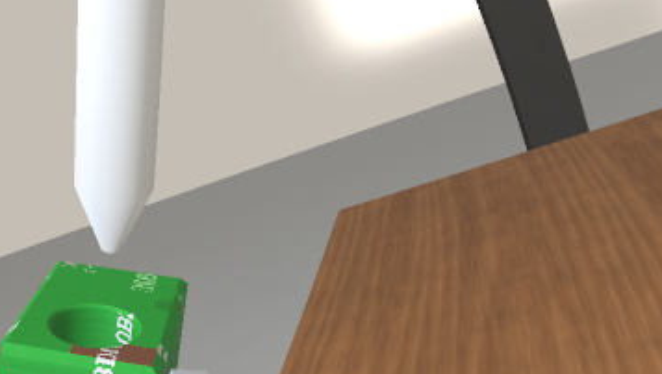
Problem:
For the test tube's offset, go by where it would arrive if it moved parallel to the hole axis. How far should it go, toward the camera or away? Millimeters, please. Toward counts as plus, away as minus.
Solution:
+10.4 mm
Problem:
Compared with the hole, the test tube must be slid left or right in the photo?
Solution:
Left
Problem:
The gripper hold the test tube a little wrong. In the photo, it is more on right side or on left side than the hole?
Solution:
Right side
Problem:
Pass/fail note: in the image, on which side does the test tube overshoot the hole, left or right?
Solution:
Right
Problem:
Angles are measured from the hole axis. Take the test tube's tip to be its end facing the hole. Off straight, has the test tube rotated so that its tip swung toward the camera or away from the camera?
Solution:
Away from the camera
